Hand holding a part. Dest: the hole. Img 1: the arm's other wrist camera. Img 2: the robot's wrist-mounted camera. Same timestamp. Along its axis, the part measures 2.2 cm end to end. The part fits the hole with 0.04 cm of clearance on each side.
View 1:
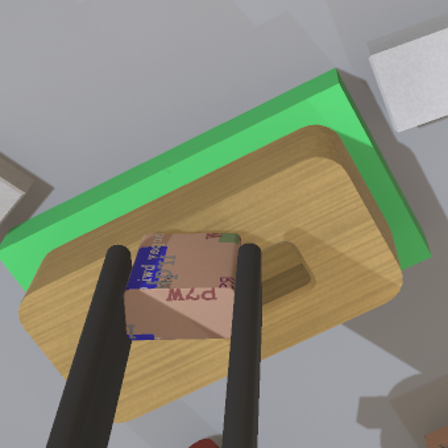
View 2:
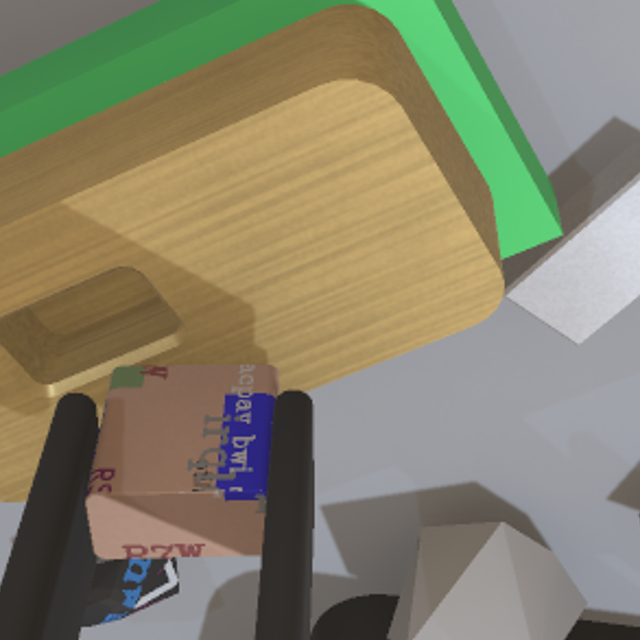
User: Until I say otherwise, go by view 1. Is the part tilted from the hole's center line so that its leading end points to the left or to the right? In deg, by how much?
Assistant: 0°
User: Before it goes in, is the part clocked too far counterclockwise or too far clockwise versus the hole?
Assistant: clockwise
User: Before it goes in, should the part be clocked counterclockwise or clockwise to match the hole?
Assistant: counterclockwise
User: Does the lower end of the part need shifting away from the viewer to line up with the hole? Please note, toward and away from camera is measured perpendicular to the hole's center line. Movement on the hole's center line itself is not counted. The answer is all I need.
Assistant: yes
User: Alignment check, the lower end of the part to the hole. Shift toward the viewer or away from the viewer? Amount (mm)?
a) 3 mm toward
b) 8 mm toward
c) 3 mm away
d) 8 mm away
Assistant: d
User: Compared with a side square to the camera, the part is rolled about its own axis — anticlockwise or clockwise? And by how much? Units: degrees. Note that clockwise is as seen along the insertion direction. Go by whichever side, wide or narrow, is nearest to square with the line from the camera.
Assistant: anticlockwise, 12°
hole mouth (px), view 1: (258, 284)
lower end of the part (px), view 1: (192, 256)
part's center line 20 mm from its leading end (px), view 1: (181, 308)
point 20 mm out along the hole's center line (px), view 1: (255, 337)
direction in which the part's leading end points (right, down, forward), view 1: [-0.07, -0.34, 0.94]
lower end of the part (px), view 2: (197, 396)
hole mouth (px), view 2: (83, 334)
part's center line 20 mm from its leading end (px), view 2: (182, 511)
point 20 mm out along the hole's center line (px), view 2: (55, 445)
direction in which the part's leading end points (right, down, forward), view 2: [-0.06, -0.57, 0.82]
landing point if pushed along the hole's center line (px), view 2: (199, 384)
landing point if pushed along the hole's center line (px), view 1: (193, 251)
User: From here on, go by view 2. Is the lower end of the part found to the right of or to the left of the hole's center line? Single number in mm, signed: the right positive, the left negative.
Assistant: 17
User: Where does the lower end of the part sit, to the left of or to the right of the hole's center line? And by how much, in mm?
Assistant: right, 17 mm
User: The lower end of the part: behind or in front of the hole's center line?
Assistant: behind
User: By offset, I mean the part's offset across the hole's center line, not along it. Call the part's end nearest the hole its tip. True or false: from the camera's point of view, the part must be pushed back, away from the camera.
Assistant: False
